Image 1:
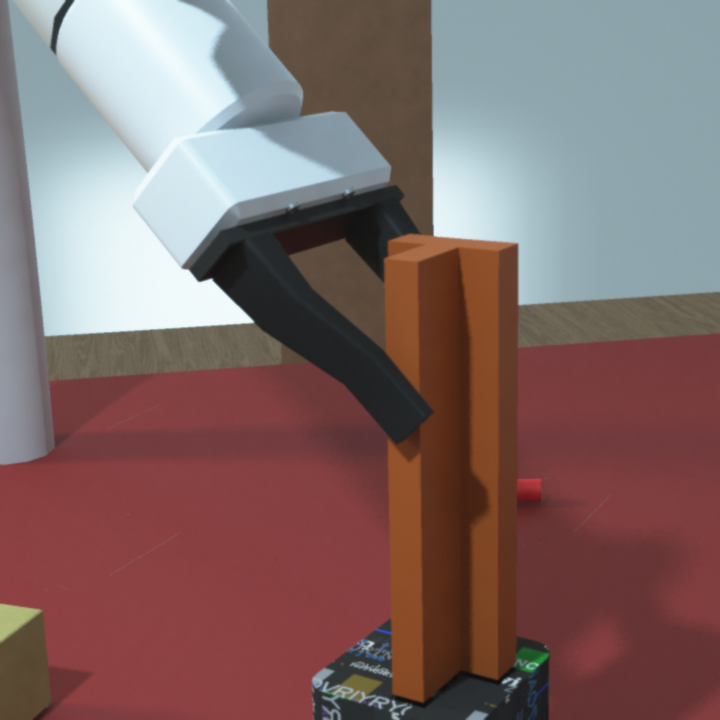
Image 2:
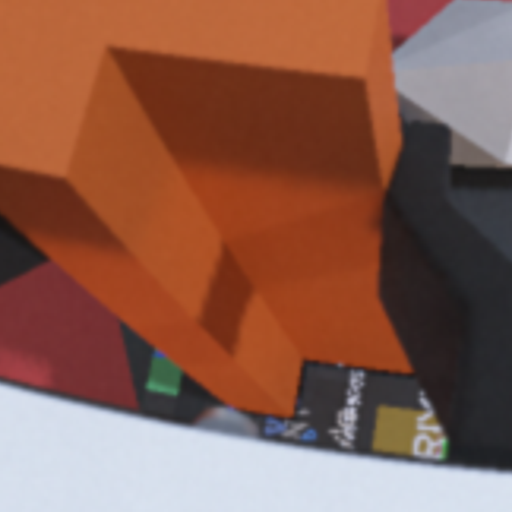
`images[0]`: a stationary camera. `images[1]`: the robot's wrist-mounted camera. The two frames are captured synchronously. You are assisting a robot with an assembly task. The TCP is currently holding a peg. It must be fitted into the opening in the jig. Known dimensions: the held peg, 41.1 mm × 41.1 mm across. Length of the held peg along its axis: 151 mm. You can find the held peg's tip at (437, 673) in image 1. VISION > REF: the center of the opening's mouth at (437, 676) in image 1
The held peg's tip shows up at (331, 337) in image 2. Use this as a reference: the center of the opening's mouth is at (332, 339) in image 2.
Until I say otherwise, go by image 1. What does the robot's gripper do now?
It's lined up and straight, so guide it straight in.
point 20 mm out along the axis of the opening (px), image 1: (436, 624)
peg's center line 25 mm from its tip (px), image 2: (319, 312)
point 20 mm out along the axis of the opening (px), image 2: (322, 319)
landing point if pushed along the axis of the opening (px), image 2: (332, 339)
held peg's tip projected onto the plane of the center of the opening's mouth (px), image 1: (437, 676)
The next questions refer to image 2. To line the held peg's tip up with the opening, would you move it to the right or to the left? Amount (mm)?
0.1 mm left
